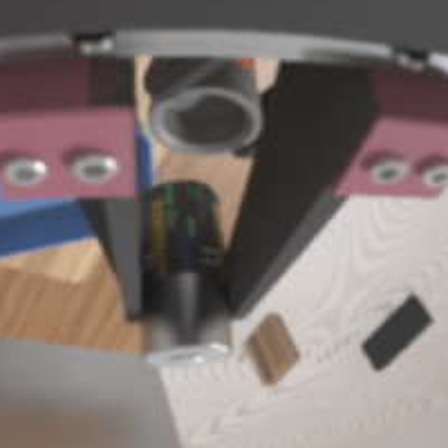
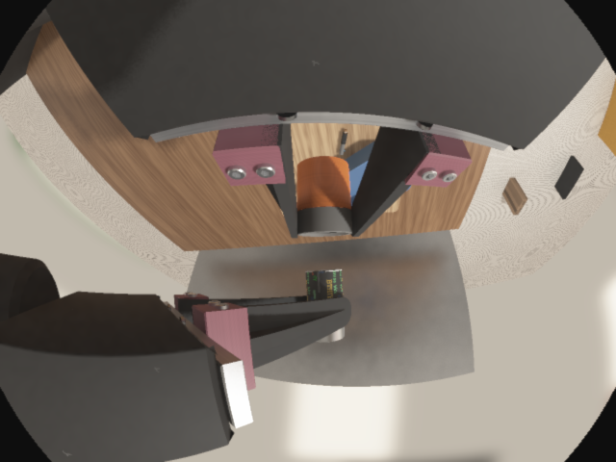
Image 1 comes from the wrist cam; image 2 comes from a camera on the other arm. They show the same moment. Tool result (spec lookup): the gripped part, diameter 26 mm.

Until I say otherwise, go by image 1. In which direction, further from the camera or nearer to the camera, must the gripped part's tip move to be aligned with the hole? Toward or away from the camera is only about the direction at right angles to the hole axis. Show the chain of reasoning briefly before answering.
Image 1: leading end at (178, 200), hole at (204, 125)
Image 2: leading end at (323, 270), hole at (325, 234)
Let g be the gap along the axis, d the offset away from image 1's camera, and s the offset to the right in image 1
s ≈ -8.5 mm
In image 1 it looks 23.3 mm out along the axis: 0.79 g + 0.61 d + 0.02 s = 23.3
In image 2 it looks 25.7 mm out along the axis: 1.0 g + 0.06 d - 0.06 s = 25.7
Solving: g = 24.8 mm, d = 6.3 mm
=> nearer
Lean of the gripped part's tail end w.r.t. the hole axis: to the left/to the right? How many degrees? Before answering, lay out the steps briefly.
Leading end at (178, 200)
50 mm back along its center line: (187, 358)
If it were straight, that would be at (173, 359)
The difference has a component of 14.2 px to the right
At about 3.6 px/mm, that's 14.2 / 3.6 = 3.9 mm
Its tail end leans asin(3.9 / 50) = 4° that way, so its leading end points to the left
=> right, 4°
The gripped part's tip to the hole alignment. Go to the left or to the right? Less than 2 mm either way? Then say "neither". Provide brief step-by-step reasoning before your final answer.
Leading end at (178, 200), hole at (204, 125)
Gap along the axis ≈ 24.9 mm
Pushed straight in, it lands at (179, 136)
Its miss has a component of 25.6 px to the left
Scale that way ≈ 3.02 px/mm
Offset = 25.6 / 3.02 = 8.5 mm
=> right
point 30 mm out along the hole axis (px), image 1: (205, 205)
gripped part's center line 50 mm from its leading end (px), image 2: (326, 336)
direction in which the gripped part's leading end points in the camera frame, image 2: [-0.05, -0.98, 0.18]
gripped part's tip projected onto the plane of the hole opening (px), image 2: (322, 235)
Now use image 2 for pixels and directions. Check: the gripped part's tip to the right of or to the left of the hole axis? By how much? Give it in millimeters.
left, 1.7 mm
